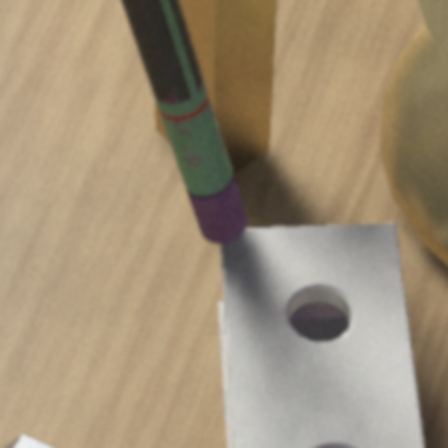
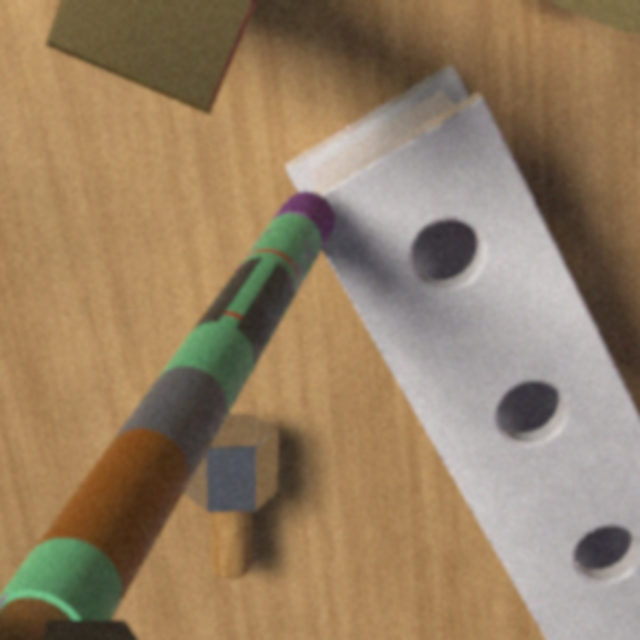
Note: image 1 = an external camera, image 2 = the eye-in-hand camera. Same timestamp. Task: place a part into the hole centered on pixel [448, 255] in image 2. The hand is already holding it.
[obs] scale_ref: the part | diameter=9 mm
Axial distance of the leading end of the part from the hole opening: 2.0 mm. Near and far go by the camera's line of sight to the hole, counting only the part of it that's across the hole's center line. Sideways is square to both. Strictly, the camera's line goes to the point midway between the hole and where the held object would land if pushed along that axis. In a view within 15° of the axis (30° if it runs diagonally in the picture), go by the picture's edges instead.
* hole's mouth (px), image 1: (320, 313)
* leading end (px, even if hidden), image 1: (225, 229)
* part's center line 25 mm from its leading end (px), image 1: (193, 133)
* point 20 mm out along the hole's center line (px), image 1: (327, 250)
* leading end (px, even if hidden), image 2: (308, 217)
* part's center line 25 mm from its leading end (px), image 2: (278, 264)
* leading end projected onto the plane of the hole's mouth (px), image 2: (307, 214)
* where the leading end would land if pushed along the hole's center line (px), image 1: (224, 235)
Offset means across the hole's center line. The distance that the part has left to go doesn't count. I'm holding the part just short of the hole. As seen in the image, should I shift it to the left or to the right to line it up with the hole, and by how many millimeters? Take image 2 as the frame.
To the right, 17.6 mm
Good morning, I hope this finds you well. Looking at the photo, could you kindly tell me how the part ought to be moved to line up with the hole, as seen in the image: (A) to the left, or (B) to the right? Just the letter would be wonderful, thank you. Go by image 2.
B
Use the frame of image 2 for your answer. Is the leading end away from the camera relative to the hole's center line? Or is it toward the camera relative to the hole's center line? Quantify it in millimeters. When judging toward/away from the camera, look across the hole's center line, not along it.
toward, 16.8 mm
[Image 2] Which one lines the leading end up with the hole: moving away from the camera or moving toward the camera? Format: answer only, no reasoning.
away
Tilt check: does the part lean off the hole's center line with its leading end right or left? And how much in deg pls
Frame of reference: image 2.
right, 13 deg
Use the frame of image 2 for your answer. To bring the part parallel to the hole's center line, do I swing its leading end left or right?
left
